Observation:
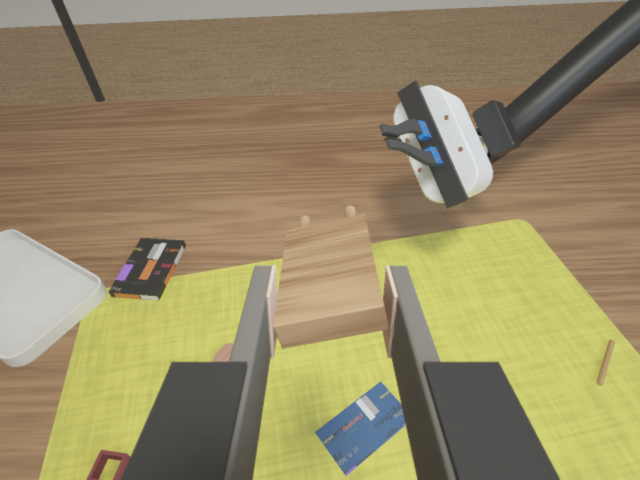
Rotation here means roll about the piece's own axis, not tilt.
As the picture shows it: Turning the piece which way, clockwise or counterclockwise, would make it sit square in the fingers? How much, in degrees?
Clockwise, 14°
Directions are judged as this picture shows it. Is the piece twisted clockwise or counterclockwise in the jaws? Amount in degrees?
Counterclockwise, 14°
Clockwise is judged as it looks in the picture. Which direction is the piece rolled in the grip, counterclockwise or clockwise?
Counterclockwise
